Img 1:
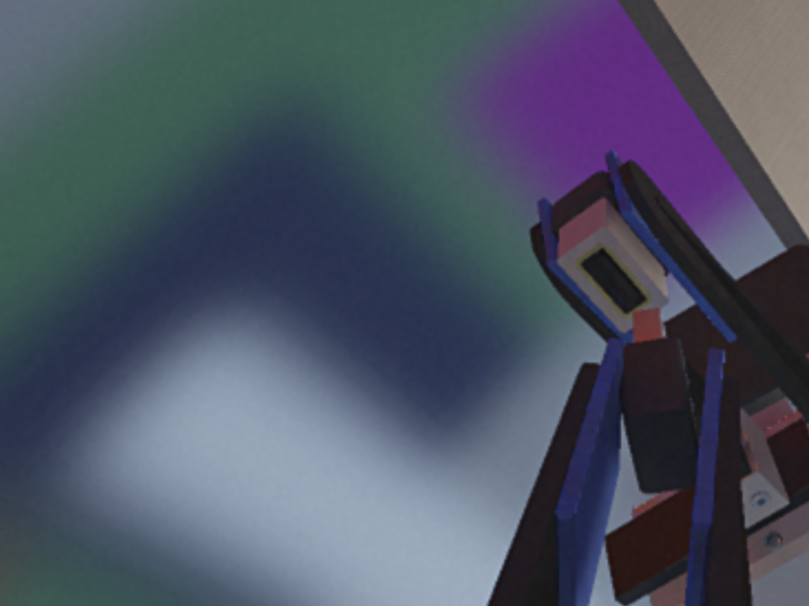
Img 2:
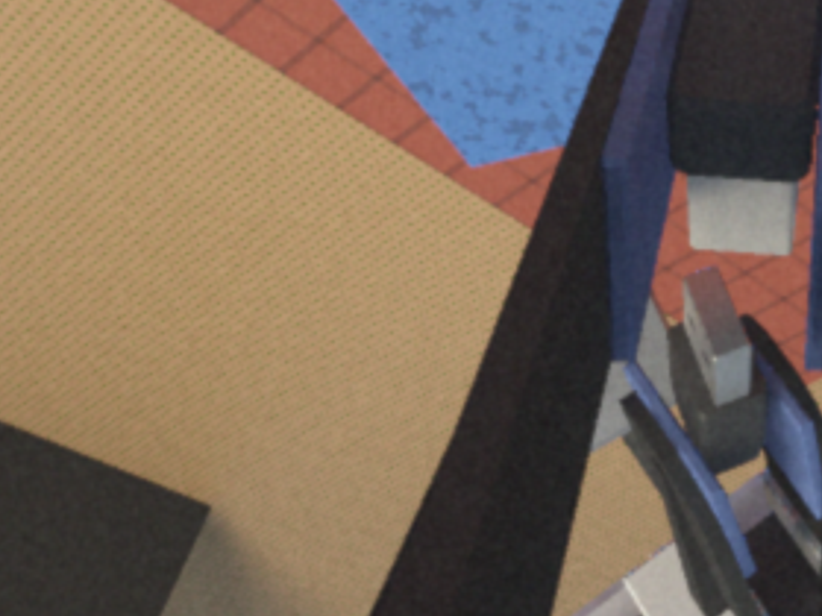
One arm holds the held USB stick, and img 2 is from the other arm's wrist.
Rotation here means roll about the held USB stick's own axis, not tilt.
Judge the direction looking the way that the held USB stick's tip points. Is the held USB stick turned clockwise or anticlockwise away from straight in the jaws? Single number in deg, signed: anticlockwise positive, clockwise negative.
13
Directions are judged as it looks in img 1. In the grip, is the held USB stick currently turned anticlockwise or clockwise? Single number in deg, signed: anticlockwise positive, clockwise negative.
13
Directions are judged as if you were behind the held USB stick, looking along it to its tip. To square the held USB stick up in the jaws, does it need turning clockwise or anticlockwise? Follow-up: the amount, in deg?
Clockwise, 13°
